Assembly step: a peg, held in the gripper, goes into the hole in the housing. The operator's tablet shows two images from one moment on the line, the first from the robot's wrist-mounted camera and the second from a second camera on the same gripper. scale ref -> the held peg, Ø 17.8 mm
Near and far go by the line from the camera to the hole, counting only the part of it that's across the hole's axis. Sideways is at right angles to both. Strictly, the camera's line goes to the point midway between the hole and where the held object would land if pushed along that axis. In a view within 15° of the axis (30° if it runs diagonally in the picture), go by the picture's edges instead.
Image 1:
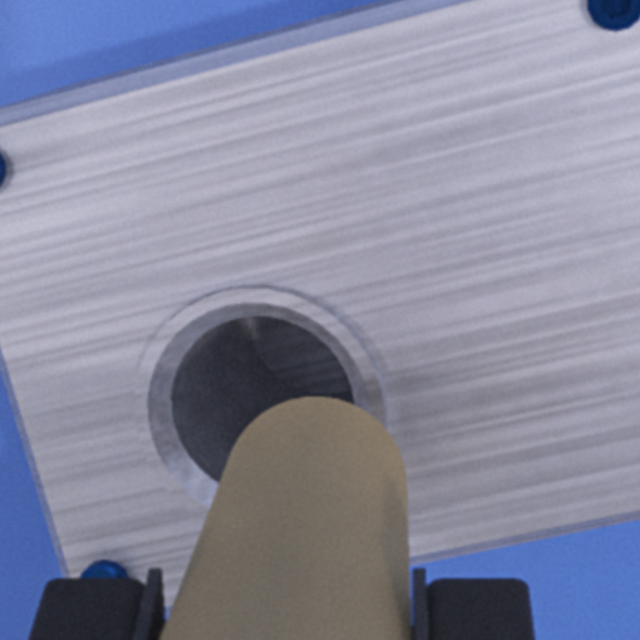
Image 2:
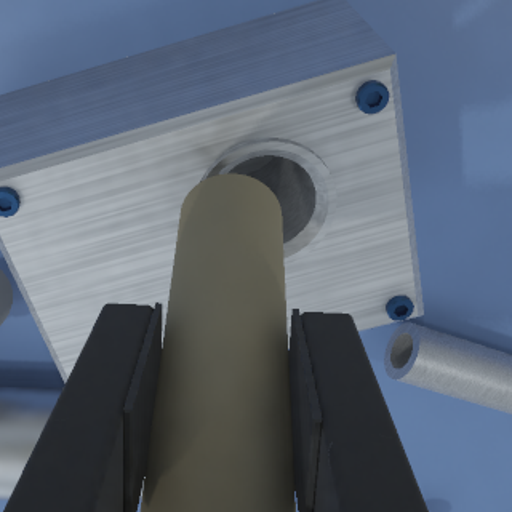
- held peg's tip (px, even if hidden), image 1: (316, 480)
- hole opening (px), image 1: (257, 413)
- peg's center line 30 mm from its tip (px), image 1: (297, 599)
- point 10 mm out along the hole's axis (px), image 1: (234, 448)
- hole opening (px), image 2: (266, 208)
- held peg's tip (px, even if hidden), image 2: (231, 212)
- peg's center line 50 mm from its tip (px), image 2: (221, 422)
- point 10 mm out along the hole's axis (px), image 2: (274, 235)
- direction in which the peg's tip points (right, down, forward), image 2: [0.07, -0.64, 0.76]
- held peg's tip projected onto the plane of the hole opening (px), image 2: (225, 192)
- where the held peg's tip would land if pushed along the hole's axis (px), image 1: (331, 451)
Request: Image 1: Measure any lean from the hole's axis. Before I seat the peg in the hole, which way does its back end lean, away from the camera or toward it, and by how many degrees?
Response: Toward the camera, by 8 degrees.
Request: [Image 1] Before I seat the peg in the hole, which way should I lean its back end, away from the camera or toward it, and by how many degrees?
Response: Away from the camera, by 8 degrees.
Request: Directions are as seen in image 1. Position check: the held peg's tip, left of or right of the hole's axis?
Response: right
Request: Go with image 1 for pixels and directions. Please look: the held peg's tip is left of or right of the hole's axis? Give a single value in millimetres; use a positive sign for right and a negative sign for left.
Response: 8.6
